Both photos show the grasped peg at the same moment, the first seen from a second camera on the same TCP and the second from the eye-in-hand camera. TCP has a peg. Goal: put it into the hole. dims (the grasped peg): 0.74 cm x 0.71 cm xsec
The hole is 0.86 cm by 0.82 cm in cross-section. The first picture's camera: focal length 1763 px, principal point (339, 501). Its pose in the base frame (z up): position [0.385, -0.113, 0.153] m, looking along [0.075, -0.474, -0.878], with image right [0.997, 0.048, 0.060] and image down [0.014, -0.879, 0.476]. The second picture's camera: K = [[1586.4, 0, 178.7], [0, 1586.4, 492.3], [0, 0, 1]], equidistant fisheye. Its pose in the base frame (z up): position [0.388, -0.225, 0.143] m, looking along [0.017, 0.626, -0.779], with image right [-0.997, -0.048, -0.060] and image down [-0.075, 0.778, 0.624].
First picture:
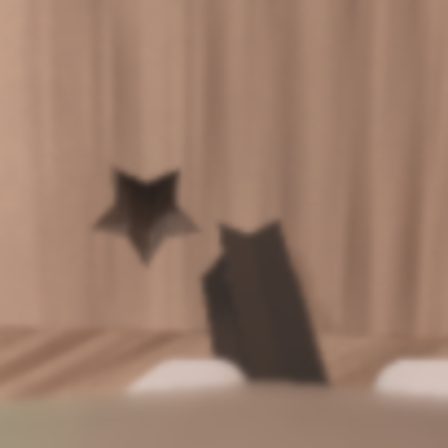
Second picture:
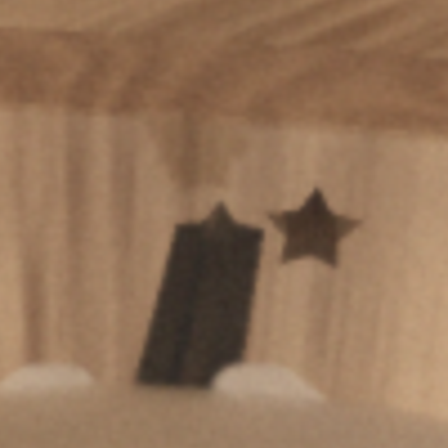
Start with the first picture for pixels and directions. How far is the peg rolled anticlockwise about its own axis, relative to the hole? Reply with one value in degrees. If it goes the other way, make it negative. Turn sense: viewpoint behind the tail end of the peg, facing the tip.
3
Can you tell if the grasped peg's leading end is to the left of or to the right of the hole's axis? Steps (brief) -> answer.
Tip at (249, 259), hole at (146, 212)
Gap along the axis ≈ 5.2 mm
Pushed straight in, it lands at (248, 235)
Its miss has a component of 102.6 px to the right
Scale that way ≈ 12.96 px/mm
Offset = 102.6 / 12.96 = 7.9 mm
Answer: Right
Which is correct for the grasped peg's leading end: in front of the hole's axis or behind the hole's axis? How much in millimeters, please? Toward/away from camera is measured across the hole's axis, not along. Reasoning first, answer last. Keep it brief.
The first picture: tip at (249, 259), hole at (146, 212)
The second picture: tip at (220, 237), hole at (312, 231)
Let g be the gap along the axis, d the offset away from the first picture's camera, and s the offset to the right in the first picture
s ≈ 7.9 mm
In the first picture it looks 2.4 mm out along the axis: 0.33 g + 0.94 d - 0.08 s = 2.4
In the second picture it looks 0.4 mm out along the axis: 0.49 g - 0.87 d - 0.12 s = 0.4
Solving: g = 5.2 mm, d = 1.4 mm
Answer: 1.4 mm behind
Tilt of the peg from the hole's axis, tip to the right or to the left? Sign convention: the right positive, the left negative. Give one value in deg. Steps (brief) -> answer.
Tip at (249, 259)
20 mm back along its center line: (273, 368)
If it were straight, that would be at (253, 367)
The difference has a component of 20.2 px to the right
At about 15.31 px/mm, that's 20.2 / 15.31 = 1.3 mm
Its tail end leans asin(1.3 / 20) = 4° that way, so its tip points to the left
Answer: -4
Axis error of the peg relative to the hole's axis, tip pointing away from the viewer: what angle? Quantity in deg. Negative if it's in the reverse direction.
0
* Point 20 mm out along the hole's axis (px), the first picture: (135, 311)
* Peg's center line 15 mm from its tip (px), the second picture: (200, 334)
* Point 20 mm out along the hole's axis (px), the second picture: (315, 359)
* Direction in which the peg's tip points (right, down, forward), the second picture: [0.13, -0.62, 0.78]
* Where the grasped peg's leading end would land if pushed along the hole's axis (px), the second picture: (223, 208)
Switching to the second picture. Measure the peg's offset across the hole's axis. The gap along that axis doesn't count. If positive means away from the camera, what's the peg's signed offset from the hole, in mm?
-2.0 mm
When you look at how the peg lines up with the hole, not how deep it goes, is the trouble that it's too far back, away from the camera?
No
